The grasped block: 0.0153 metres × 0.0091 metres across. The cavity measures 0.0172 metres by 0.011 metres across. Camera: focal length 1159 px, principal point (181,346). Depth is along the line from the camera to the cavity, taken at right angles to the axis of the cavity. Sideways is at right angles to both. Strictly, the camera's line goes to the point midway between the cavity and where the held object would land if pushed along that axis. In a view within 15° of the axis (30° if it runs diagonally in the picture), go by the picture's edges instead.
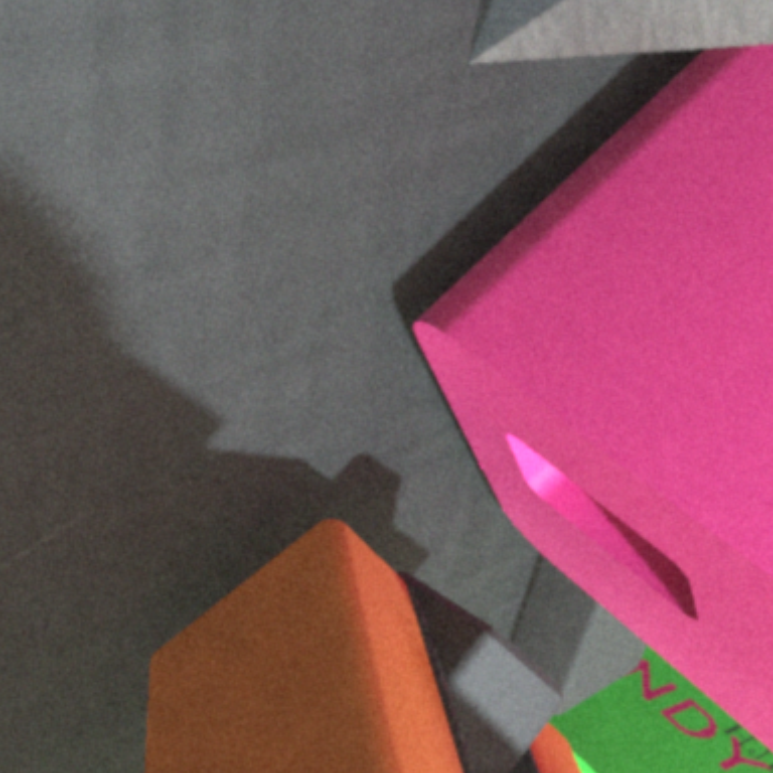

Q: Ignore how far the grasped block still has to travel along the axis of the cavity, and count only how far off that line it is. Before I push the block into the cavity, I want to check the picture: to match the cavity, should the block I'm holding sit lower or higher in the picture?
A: lower
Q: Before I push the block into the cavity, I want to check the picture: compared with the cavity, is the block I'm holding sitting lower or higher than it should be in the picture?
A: higher
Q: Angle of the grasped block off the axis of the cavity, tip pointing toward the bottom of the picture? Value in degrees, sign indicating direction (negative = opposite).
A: -7.7
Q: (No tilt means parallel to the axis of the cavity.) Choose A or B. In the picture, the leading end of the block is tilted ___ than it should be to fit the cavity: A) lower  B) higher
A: B
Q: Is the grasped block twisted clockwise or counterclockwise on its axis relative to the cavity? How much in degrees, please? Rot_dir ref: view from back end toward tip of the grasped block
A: counterclockwise, 33.4°
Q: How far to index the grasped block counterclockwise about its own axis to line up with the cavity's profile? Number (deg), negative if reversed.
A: -33.4
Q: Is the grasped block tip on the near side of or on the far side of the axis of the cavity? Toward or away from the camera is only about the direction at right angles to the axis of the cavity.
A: far side
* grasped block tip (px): (478,625)
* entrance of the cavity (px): (599,525)
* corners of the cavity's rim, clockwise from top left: (502,426), (687,571), (700,627), (529,488)
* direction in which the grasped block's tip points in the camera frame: [0.64, -0.77, 0.09]
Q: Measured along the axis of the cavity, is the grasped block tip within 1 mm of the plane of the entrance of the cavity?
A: no
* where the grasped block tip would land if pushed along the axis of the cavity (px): (586,521)
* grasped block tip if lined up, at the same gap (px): (489,632)
